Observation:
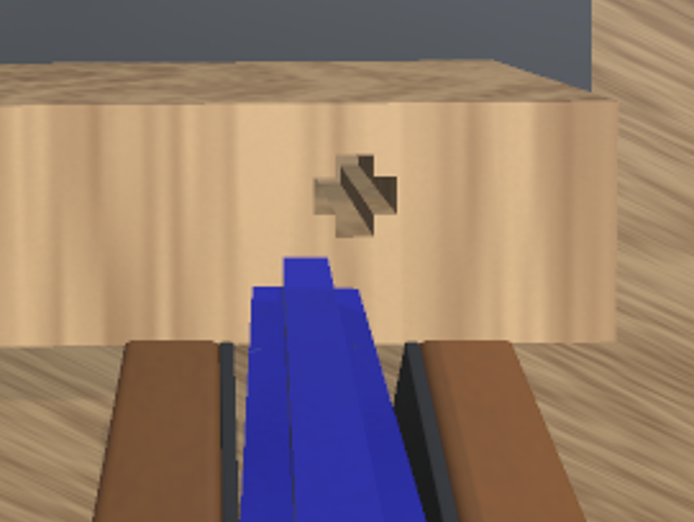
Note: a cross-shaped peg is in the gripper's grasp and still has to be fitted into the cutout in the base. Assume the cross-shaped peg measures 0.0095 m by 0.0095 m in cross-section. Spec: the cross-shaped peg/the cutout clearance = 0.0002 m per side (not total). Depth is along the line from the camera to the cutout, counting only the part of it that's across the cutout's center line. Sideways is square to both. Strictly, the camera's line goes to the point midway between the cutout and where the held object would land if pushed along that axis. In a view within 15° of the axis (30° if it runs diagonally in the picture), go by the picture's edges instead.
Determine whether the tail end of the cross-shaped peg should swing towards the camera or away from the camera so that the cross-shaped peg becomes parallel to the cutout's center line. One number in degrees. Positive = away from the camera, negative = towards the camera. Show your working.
Tip at (304, 307)
30 mm back along its center line: (325, 493)
If it were straight, that would be at (361, 499)
The difference has a component of 20.2 px towards the camera
At about 16.93 px/mm, that's 20.2 / 16.93 = 1.2 mm
Its tail end leans asin(1.2 / 30) = 2° that way, so its tip points away from the camera
Answer: 2
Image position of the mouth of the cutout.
(354, 196)
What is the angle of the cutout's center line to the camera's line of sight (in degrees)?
17
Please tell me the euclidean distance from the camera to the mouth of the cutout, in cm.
11.4 cm
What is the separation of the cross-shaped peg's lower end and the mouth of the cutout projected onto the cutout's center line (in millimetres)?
27.1
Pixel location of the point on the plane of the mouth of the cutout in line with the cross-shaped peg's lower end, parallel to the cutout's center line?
(280, 223)
